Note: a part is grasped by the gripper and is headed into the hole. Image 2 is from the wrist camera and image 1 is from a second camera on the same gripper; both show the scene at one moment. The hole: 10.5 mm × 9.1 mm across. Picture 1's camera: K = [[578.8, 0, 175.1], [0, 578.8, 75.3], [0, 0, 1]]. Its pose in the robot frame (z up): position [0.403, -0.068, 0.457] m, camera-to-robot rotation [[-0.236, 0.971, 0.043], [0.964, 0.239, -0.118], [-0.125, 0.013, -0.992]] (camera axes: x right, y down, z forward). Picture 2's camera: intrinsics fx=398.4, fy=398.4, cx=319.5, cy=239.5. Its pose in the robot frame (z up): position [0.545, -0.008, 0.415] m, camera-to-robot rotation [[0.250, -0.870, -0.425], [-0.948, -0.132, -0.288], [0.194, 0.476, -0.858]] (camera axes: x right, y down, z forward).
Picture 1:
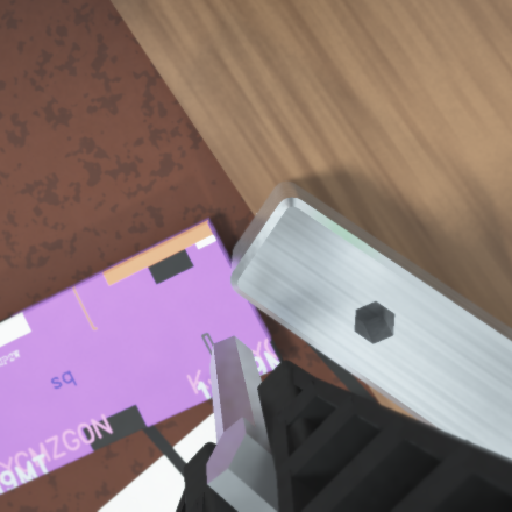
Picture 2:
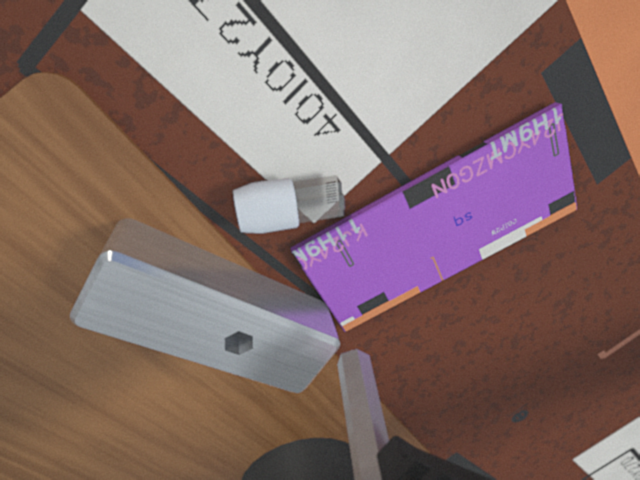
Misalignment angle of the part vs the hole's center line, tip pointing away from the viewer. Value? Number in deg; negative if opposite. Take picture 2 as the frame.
-7
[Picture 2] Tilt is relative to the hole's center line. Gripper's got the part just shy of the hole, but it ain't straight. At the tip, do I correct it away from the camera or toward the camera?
Away
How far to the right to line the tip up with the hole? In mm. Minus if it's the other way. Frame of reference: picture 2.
-33.7
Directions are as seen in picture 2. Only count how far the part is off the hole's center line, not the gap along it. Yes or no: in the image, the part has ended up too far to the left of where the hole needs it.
No
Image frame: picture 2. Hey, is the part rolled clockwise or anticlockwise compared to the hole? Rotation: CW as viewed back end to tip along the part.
Clockwise
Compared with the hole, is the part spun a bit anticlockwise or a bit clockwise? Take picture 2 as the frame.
clockwise
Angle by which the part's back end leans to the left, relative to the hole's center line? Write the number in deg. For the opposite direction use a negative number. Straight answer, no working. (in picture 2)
7
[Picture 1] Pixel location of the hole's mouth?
(374, 322)
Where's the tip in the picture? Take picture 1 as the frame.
(230, 358)
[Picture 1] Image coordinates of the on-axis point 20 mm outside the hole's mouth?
(395, 365)
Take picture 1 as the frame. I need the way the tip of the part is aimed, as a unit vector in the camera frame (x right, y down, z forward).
[0.02, 0.12, 0.99]
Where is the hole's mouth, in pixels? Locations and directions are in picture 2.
(238, 343)
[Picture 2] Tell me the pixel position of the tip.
(352, 358)
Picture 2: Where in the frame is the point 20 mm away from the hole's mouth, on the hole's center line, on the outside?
(240, 393)
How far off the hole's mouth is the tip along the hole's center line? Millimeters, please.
15.5 mm
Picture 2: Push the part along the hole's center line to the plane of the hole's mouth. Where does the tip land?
(340, 324)
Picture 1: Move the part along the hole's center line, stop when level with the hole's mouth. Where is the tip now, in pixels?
(232, 326)
